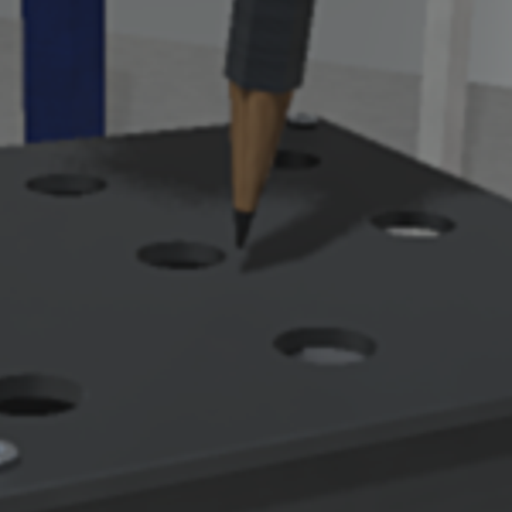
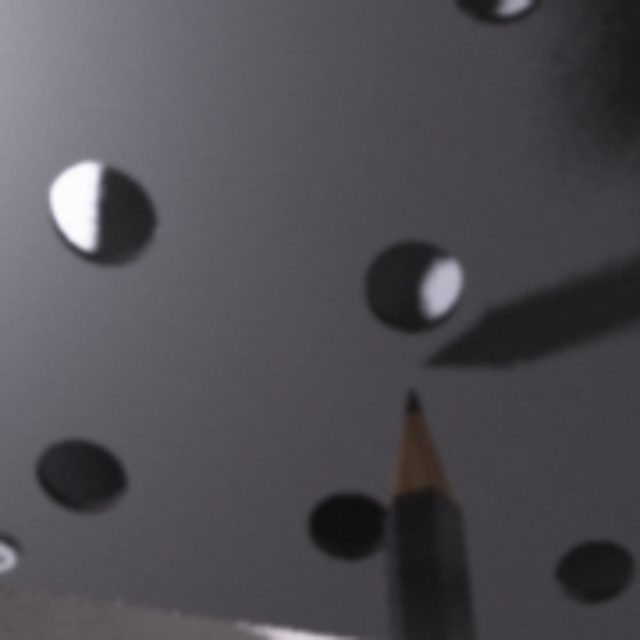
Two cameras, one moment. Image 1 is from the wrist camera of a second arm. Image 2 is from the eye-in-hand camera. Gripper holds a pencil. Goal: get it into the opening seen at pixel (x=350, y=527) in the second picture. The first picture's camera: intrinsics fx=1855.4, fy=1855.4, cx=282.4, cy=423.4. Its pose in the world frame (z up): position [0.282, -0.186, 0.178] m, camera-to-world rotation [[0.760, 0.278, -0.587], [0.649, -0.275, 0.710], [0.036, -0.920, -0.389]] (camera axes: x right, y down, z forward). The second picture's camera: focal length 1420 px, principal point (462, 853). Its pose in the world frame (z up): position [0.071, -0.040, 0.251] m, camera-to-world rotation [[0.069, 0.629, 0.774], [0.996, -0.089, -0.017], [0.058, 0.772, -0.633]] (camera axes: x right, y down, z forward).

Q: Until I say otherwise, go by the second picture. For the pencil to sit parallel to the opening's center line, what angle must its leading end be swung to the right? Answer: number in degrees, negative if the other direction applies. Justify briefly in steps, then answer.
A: Leading end at (412, 391)
30 mm back along its center line: (430, 604)
If it were straight, that would be at (423, 574)
The difference has a component of 6.5 px to the right
At about 10.63 px/mm, that's 6.5 / 10.63 = 0.6 mm
Its back end leans asin(0.6 / 30) = 1° that way, so its leading end points to the left
=> 1

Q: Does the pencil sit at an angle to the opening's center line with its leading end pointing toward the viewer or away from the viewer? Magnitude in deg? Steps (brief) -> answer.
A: Leading end at (412, 391)
30 mm back along its center line: (430, 604)
If it were straight, that would be at (423, 574)
The difference has a component of 31.7 px away from the viewer
At about 8.27 px/mm, that's 31.7 / 8.27 = 3.8 mm
Its back end leans asin(3.8 / 30) = 7° that way, so its leading end points toward the viewer
=> toward, 7°

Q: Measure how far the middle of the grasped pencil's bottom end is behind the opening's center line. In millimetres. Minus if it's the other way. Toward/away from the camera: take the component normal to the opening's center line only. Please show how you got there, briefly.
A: The second picture: leading end at (412, 391), opening at (350, 527)
The first picture: leading end at (239, 246), opening at (325, 344)
Let g be the gap along the axis, d the offset away from the second picture's camera, and s the offset to the right in the second picture
s ≈ 7.5 mm
In the second picture it looks -14.1 mm out along the axis: 0.61 g + 0.79 d - 0.03 s = -14.1
In the first picture it looks 10.0 mm out along the axis: 0.94 g - 0.24 d + 0.25 s = 10.0
Solving: g = 3.5 mm, d = -20.2 mm
=> -20.2
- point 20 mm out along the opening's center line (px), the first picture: (335, 143)
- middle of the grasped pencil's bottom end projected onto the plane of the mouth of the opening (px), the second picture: (410, 373)
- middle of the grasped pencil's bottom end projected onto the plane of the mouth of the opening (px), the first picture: (238, 277)
